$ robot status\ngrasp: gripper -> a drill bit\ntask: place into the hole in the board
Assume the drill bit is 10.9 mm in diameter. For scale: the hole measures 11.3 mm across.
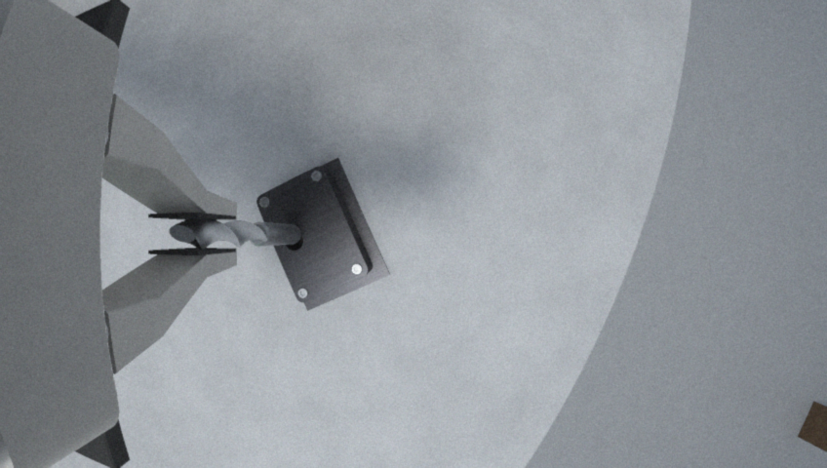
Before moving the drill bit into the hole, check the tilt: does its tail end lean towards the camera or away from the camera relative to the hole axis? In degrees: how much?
1° away
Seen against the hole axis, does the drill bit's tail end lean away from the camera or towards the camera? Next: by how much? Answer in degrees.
1° away
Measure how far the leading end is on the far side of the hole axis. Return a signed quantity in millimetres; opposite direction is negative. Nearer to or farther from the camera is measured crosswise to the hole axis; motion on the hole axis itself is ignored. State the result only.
0
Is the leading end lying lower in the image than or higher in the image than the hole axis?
higher
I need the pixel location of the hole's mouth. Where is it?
(294, 240)
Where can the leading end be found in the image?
(292, 234)
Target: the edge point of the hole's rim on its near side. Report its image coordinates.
(303, 240)
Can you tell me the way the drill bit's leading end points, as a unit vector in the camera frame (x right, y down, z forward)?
[0.02, 0.00, 1.00]
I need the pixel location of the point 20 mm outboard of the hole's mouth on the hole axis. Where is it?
(282, 241)
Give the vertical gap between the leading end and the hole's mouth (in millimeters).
3
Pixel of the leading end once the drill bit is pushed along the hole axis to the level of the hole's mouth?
(294, 234)
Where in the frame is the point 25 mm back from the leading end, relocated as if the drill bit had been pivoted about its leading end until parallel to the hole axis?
(277, 234)
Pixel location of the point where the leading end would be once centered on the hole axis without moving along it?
(292, 241)
